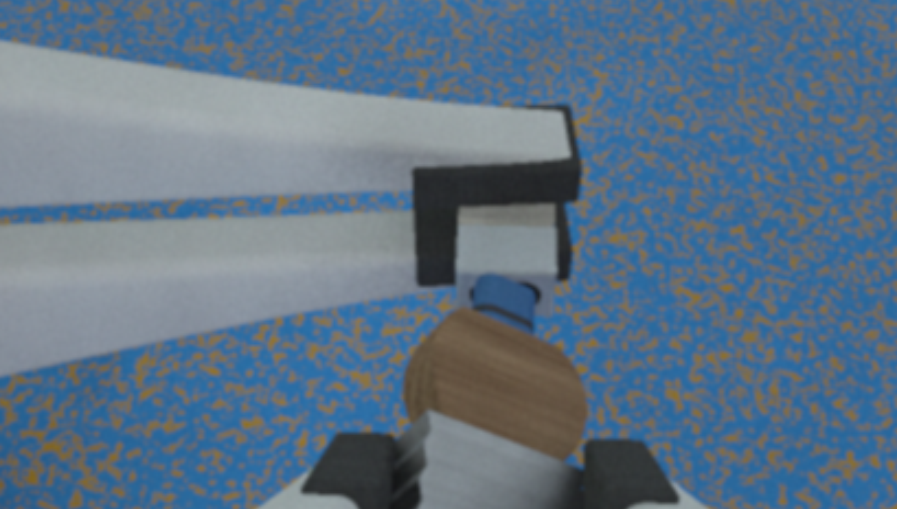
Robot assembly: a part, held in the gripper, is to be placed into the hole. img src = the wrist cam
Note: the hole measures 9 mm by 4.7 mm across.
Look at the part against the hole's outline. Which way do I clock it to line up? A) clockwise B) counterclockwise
B
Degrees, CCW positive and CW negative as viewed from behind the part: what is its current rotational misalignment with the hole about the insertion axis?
-30°
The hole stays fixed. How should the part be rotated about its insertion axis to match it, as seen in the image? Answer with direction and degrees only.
counterclockwise 30 degrees
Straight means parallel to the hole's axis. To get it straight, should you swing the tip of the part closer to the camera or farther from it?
farther
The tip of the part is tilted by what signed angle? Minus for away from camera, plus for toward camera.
+2°
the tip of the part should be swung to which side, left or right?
left
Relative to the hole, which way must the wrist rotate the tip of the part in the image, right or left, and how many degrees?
Left, 3 degrees
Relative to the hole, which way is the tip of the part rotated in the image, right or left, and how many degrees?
Right, 3 degrees
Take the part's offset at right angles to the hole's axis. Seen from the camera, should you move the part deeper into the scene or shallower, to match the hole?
Deeper
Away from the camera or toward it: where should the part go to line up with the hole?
Away from it
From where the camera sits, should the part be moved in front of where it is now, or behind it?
behind
